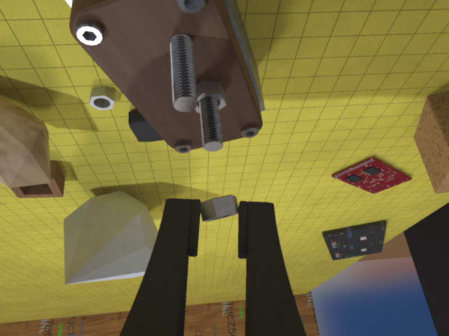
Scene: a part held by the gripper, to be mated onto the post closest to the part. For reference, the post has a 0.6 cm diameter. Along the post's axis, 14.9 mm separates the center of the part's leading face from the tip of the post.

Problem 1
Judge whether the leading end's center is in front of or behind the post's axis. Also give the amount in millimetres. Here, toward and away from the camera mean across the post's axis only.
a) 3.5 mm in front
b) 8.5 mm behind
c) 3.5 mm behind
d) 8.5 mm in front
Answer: c
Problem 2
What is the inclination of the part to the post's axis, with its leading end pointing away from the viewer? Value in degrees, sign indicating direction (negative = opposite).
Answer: -15
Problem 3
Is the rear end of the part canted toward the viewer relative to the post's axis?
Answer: No
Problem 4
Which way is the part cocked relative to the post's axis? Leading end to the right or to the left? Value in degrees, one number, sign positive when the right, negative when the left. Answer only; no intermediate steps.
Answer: -8
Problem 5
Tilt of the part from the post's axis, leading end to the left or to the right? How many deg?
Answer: Left, 8°
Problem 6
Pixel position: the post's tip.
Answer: [213, 146]
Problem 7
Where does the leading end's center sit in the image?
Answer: [217, 199]
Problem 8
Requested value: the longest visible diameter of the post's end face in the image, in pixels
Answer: 20 px
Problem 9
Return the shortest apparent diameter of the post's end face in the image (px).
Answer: 10 px
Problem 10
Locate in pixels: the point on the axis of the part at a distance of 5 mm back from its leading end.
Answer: [221, 216]
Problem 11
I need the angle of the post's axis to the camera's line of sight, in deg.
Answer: 60°
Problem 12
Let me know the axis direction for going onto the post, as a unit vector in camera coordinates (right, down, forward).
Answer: [-0.10, -0.89, 0.45]
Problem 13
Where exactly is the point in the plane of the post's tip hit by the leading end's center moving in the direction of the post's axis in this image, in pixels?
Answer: [212, 152]
